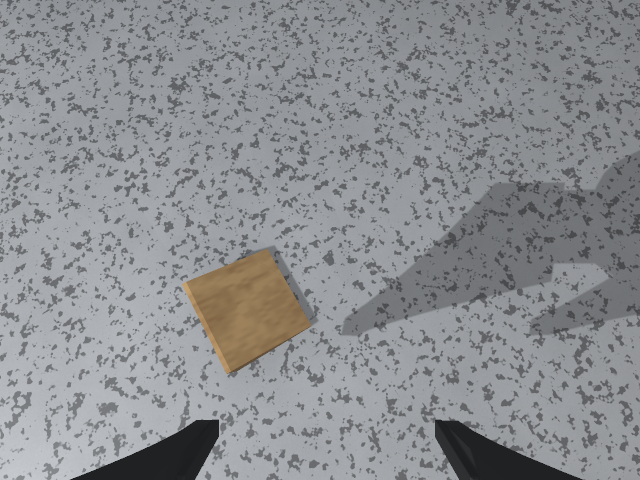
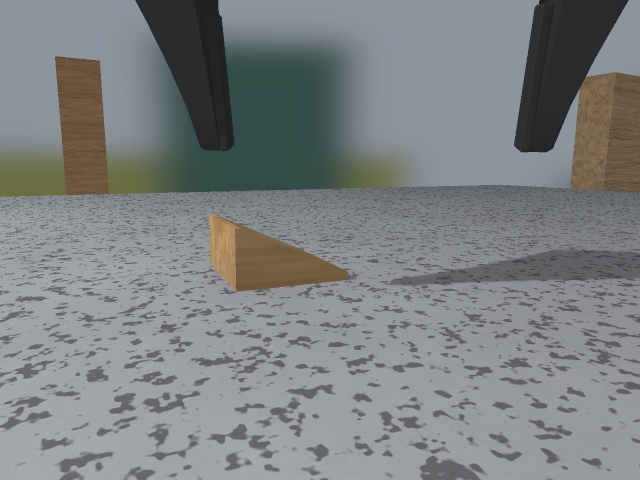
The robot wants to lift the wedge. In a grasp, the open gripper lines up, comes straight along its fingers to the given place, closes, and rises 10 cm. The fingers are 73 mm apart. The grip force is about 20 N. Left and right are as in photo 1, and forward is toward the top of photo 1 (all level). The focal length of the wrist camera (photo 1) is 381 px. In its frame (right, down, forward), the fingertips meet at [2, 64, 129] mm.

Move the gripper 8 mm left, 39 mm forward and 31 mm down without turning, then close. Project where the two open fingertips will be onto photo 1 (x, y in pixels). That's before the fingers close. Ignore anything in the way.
[227, 317] and [391, 316]

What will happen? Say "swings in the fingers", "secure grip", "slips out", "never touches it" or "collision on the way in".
collision on the way in

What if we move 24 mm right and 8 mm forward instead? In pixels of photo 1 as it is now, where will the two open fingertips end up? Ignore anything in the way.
[289, 400] and [501, 401]

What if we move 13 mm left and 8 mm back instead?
[179, 453] and [397, 453]
